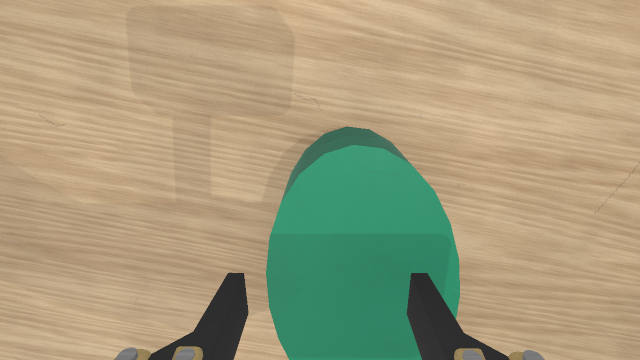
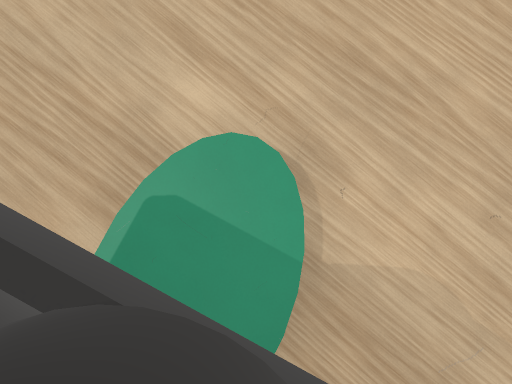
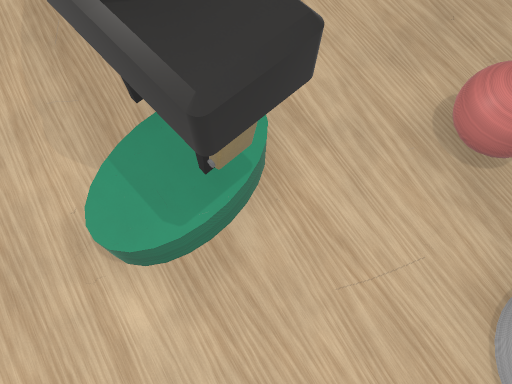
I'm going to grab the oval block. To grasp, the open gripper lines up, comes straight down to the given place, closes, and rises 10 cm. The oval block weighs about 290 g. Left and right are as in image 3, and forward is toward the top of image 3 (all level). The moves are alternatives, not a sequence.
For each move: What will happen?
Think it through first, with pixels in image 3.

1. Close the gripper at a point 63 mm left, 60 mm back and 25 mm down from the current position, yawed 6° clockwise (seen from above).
Open fingertips: (55, 192) and (100, 269)
Their height above the table: 22 mm
Way in: clear.
The fingers overlap it by 15 mm from their tips.
They only catch its edge, so the first finger pushes it aside.
Answer: A finger catches its edge, and pushes it aside.

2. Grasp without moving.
Open fingertips: (148, 95) and (211, 158)
Their height above the table: 48 mm
Way in: clear.
Between the pads: nothing. They close 11 mm short of it.
Answer: The fingers miss it, and close on air.
